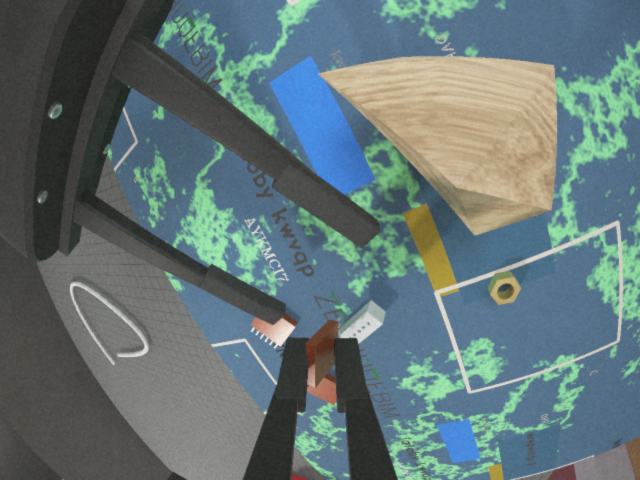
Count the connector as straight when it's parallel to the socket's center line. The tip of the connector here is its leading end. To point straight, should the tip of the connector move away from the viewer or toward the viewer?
toward
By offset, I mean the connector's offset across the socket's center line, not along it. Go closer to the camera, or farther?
Farther.
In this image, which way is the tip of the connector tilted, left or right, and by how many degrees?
Right, 10 degrees
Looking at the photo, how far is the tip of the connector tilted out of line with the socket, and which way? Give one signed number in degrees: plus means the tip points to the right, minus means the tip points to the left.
10°
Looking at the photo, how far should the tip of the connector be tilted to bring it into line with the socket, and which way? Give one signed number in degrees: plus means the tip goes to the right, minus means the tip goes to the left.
-10°
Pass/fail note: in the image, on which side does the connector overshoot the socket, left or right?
Left
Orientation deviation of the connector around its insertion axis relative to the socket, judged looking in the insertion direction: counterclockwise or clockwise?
counterclockwise
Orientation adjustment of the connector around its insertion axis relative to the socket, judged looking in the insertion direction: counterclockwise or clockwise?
clockwise
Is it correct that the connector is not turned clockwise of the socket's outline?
Yes
